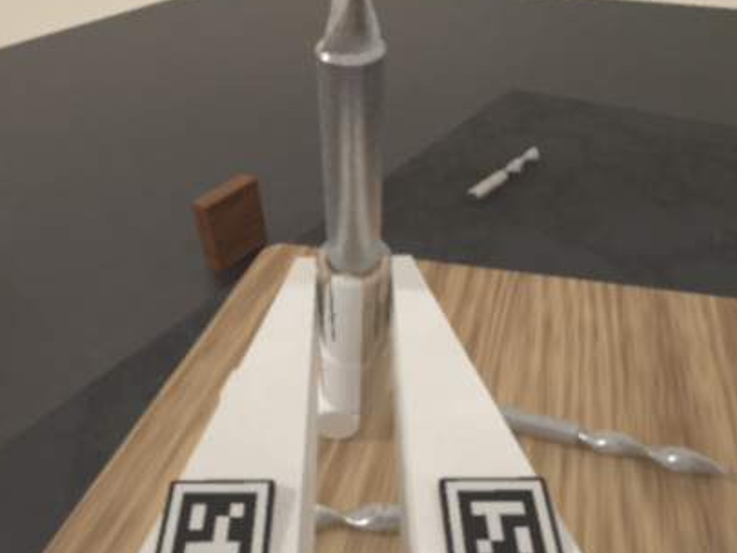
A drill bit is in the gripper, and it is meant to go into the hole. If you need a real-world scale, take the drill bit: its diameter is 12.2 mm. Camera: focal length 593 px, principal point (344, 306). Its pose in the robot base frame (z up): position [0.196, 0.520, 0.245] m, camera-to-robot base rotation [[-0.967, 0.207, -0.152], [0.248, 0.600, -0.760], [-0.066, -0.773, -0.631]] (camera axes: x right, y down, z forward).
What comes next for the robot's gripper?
It's lined up and straight, so slide it straight in.
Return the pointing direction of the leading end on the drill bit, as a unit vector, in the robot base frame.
[0.00, -0.17, -0.98]
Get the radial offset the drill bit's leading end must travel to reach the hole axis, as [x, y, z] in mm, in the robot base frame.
[0.1, 0.1, 0.0]
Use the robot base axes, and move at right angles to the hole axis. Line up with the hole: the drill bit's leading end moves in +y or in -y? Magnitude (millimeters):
+y, 0.1 mm
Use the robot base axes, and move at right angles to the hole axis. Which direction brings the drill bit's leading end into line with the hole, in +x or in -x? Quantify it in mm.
+x, 0.1 mm
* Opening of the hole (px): (353, 258)
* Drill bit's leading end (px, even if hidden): (354, 257)
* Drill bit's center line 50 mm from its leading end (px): (351, 53)
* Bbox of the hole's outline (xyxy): [327, 240, 379, 277]
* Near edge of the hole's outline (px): (354, 277)
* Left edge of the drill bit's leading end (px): (333, 258)
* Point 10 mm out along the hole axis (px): (353, 226)
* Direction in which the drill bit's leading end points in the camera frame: [0.02, 0.66, 0.75]
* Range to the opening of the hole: 14.2 cm
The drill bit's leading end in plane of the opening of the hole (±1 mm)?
Yes
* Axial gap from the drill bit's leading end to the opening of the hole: 0.2 mm
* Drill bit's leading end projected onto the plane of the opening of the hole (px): (354, 258)
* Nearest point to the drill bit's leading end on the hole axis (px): (353, 258)
